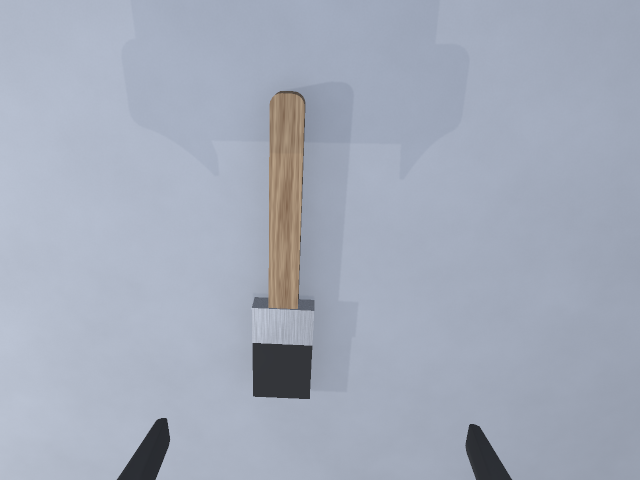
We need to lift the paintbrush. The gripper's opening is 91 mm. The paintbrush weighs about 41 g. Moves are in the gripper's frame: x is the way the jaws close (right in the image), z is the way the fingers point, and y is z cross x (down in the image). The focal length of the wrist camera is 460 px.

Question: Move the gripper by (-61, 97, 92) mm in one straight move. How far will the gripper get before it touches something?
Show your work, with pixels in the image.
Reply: Path of the gripper's tip: (317, 432) to (211, 431)
Height above the table: 150 mm to 58 mm
Nothing is in the way.
Answer: All the way
